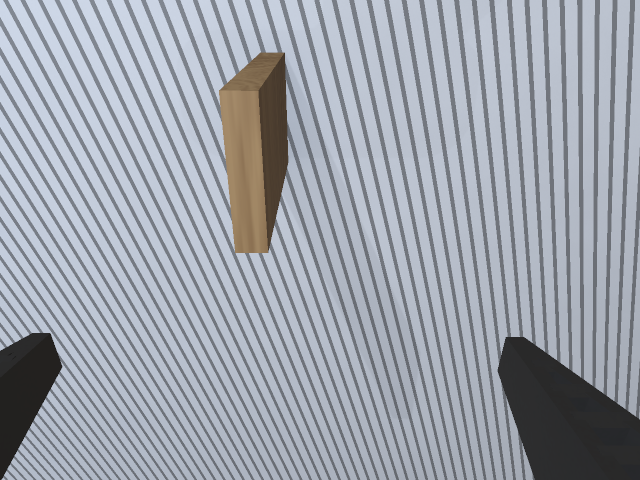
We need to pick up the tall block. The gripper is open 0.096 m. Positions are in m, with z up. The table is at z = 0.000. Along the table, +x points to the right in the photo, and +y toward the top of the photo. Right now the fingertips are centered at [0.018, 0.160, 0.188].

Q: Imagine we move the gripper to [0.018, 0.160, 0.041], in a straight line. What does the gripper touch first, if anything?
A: The tall block
